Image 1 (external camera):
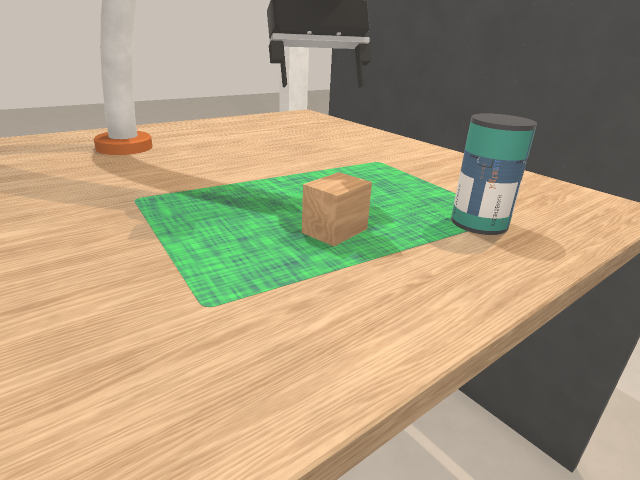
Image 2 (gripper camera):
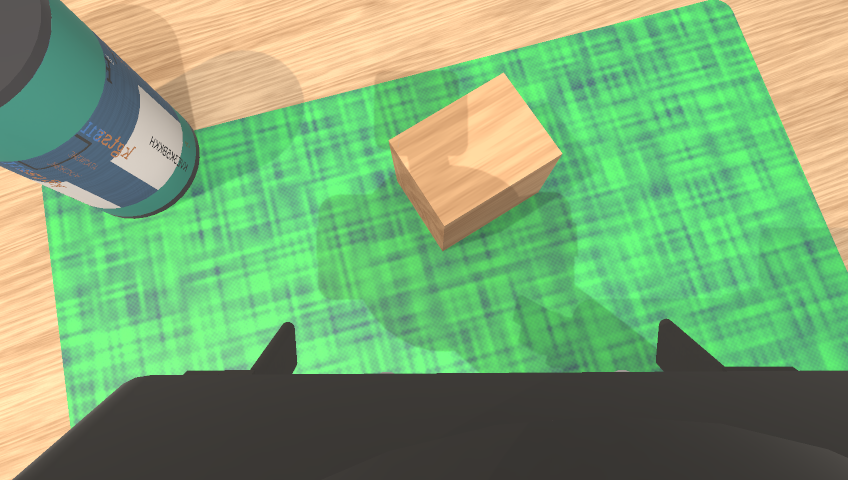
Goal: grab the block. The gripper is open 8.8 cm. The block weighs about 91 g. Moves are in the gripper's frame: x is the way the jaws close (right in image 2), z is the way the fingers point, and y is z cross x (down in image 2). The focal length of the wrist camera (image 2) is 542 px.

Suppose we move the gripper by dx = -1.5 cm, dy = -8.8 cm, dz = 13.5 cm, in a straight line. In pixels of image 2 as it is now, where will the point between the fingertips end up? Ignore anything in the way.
(419, 41)

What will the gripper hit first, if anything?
Nothing

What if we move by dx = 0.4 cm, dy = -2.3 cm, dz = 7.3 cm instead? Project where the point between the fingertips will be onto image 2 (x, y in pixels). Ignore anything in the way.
(471, 203)

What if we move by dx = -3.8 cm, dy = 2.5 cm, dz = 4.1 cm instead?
(349, 364)
